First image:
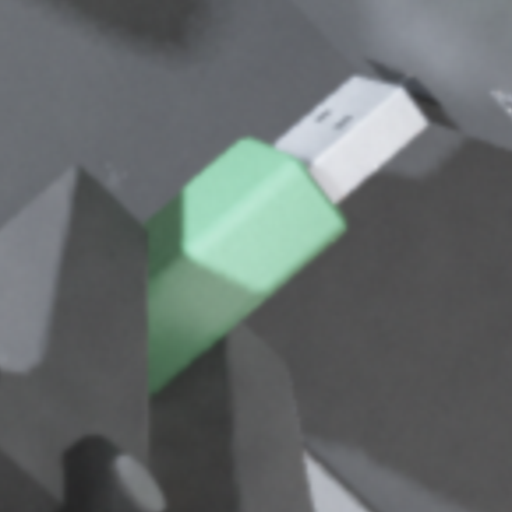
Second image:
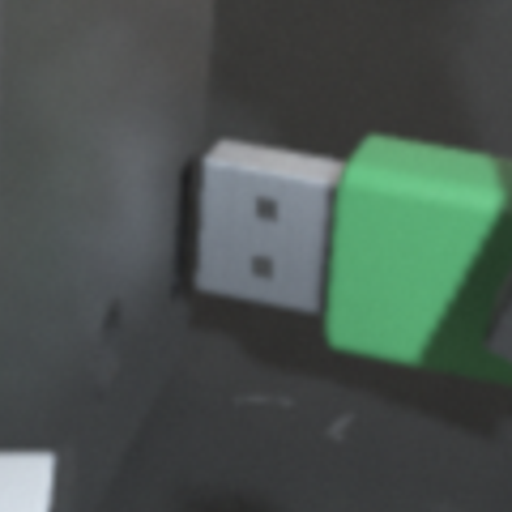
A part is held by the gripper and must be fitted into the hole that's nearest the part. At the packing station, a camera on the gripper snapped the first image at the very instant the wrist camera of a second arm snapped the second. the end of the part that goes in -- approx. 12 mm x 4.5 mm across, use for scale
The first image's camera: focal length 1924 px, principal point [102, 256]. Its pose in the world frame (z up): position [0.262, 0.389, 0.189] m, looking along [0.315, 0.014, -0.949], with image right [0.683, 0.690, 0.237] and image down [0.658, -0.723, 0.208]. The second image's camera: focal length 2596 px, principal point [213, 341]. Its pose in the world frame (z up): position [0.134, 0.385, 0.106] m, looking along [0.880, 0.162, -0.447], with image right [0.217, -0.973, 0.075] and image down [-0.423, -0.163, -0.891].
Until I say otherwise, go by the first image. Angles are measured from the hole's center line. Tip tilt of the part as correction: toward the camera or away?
As correction, the tip should be tilted 3.3° toward the camera.
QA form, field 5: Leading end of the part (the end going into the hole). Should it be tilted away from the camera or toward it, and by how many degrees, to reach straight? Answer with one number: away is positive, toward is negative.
-3.3°
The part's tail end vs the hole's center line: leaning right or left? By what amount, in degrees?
left, 5.7°
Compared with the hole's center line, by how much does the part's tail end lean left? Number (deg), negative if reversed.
5.7
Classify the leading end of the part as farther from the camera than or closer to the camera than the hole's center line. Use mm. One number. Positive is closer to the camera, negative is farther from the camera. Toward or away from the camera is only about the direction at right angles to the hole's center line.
1.9
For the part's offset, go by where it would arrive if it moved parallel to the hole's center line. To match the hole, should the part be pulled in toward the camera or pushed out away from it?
Pushed out
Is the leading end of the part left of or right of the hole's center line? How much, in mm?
right, 0.3 mm
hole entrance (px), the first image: [402, 82]
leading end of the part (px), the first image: [391, 98]
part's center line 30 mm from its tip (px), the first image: [152, 302]
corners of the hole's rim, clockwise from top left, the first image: [362, 57], [411, 72], [445, 108], [394, 91]
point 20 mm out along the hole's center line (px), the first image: [259, 232]
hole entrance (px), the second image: [181, 229]
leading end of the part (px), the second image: [207, 215]
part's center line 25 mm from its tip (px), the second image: [500, 271]
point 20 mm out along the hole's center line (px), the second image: [416, 267]
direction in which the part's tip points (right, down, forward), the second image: [-0.94, -0.19, 0.27]
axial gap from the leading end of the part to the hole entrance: 2.2 mm
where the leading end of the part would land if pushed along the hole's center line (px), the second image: [182, 210]
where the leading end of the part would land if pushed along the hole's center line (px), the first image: [407, 82]
